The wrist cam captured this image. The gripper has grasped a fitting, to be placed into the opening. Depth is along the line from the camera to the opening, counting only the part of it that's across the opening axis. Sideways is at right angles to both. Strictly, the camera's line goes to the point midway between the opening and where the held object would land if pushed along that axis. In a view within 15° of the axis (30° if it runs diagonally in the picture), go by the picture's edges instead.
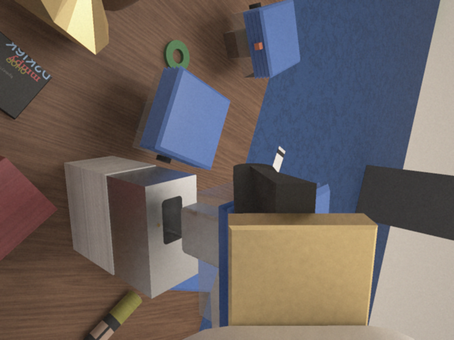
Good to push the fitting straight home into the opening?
Yes. It's lined up and straight, so push it straight in.
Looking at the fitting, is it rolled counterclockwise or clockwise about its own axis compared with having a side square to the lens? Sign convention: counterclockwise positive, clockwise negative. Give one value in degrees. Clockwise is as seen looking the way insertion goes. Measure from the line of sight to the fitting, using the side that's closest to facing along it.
31
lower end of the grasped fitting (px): (191, 226)
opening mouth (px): (172, 220)
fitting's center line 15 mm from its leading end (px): (211, 234)
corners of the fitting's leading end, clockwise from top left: (180, 207), (199, 201), (200, 243), (182, 252)
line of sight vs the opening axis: 43°
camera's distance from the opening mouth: 18.9 cm
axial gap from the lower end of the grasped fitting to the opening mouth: 15.1 mm
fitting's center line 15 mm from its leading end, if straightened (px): (211, 234)
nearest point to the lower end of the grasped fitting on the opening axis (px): (191, 226)
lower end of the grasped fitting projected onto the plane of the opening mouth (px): (172, 220)
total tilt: 0°
